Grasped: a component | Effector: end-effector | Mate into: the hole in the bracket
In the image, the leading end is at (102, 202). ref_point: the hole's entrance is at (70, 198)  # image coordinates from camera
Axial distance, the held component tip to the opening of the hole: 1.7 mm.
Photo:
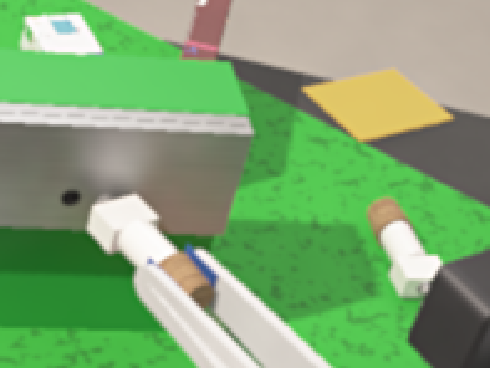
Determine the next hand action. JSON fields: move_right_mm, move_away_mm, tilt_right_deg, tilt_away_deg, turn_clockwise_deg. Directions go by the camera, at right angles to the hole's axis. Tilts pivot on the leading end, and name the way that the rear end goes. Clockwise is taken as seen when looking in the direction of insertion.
{"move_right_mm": -11.5, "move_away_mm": -4.7, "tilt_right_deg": -23, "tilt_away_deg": -9, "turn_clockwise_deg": 0}
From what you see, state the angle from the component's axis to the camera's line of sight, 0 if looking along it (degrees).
52
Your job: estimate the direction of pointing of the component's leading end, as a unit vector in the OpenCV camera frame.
[-0.52, -0.65, 0.56]
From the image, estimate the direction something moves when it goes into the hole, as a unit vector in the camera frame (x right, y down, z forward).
[-0.11, -0.70, 0.70]
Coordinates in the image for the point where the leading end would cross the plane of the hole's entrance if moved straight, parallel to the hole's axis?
(102, 200)
